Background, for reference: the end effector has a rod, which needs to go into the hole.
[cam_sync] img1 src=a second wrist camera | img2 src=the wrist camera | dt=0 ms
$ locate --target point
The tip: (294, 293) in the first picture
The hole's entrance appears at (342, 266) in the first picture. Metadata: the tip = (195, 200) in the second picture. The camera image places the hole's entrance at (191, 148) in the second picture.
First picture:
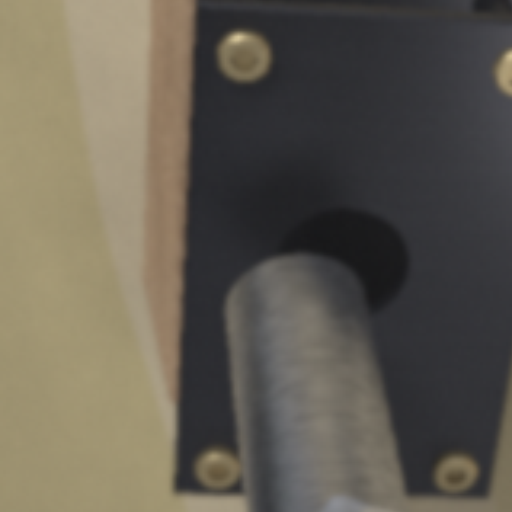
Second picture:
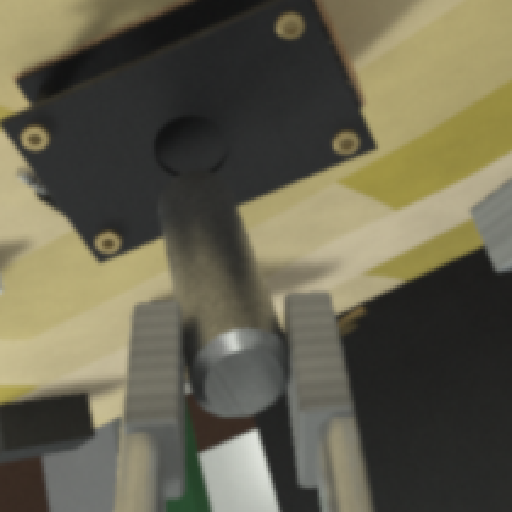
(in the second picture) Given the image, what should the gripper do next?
Tilt the rod's back end 7° left and 9° to the far side, pivoting on its tip. Shift the rod 1 mm left and 7 mm to the near side. Then slide it straight in.
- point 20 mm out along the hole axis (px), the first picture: (355, 368)
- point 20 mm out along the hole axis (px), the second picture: (191, 205)
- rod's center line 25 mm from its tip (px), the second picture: (212, 265)
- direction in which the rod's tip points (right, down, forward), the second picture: [-0.21, -0.32, 0.92]
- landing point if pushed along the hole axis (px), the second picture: (195, 174)
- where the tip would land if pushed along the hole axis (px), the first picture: (290, 249)
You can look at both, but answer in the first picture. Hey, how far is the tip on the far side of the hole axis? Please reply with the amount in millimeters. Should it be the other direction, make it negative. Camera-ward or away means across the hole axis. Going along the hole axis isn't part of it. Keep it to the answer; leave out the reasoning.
-3
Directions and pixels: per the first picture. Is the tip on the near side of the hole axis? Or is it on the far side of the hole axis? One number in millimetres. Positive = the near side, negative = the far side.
3
